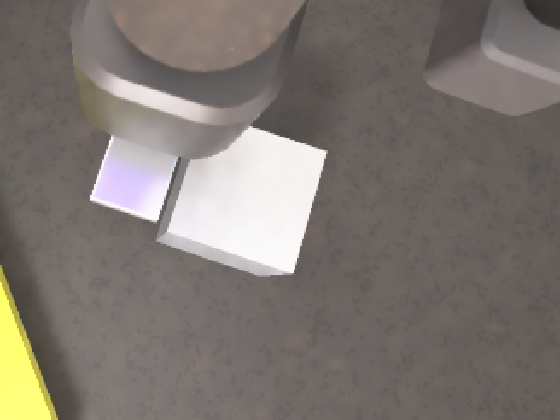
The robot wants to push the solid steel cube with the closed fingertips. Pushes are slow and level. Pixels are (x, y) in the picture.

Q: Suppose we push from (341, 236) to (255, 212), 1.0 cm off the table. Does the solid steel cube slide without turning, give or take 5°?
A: Yes.
